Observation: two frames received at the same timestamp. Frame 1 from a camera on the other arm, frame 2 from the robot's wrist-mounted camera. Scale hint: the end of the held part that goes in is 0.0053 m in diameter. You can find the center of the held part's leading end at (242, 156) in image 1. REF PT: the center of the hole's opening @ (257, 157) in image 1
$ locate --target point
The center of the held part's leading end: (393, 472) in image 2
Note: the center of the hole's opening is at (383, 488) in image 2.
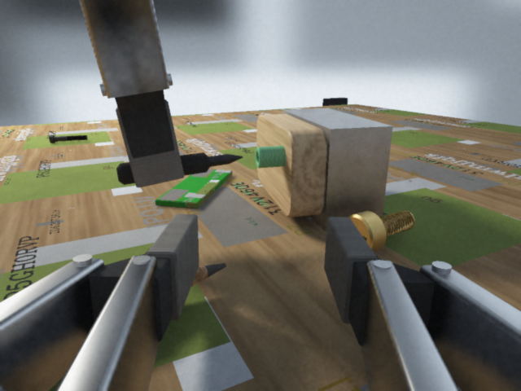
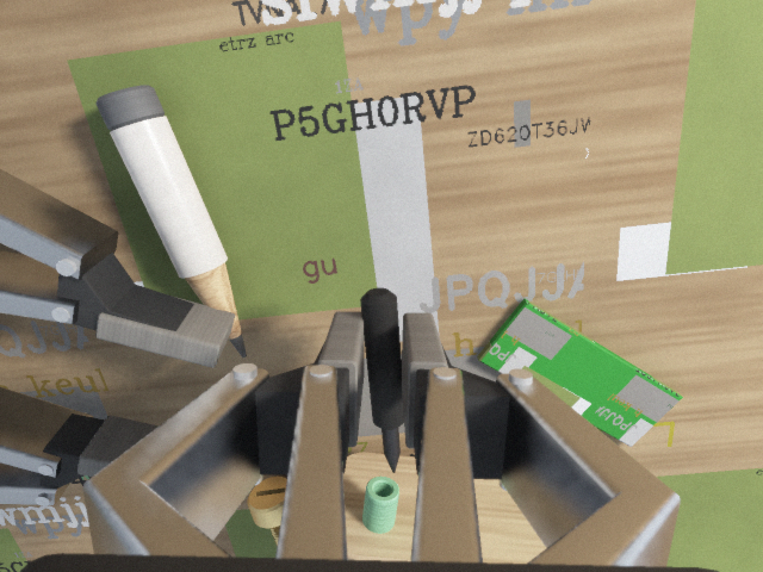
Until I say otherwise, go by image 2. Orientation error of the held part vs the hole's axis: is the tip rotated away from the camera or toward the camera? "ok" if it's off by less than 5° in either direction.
ok
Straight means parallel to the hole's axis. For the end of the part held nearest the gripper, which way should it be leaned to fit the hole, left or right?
right
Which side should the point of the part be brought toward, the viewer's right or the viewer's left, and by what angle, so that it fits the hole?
The viewer's left, 10.8°
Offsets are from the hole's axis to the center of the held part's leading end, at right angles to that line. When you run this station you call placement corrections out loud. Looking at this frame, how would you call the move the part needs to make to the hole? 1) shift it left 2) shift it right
1
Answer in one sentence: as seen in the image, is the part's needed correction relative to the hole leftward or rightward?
Its needed correction is leftward.
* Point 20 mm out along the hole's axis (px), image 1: (218, 160)
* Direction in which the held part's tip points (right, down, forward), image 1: [0.91, -0.17, 0.37]
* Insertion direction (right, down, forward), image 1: [0.97, -0.08, 0.21]
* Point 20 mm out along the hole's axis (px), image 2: (389, 439)
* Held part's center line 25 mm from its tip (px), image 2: (388, 406)
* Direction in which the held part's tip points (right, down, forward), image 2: [0.08, 0.93, 0.35]
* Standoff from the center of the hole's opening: 7.3 mm
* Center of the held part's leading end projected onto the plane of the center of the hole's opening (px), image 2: (391, 489)
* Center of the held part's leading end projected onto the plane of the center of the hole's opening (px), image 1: (256, 156)
